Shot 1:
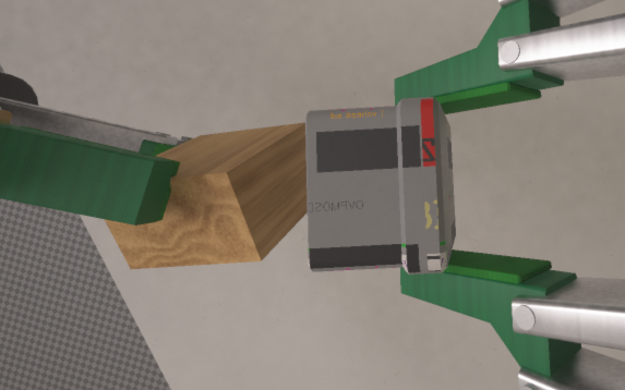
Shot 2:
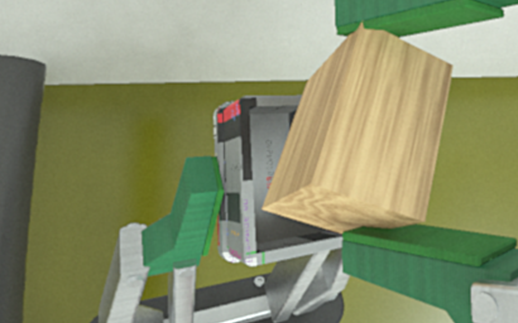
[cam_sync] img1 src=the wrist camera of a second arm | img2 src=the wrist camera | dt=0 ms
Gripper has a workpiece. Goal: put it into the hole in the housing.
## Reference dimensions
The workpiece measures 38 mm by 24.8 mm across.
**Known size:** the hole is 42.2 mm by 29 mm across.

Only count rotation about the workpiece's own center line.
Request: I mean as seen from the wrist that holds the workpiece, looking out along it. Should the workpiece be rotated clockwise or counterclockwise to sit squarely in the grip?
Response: Counterclockwise
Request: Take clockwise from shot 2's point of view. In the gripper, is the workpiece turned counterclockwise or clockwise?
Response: Clockwise
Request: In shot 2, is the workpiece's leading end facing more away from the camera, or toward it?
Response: Away
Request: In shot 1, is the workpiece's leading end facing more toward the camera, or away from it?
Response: Toward
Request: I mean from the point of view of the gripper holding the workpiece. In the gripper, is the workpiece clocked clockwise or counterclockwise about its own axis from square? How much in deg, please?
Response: 24° clockwise
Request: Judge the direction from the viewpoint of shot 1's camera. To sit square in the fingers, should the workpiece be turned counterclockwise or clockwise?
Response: Clockwise
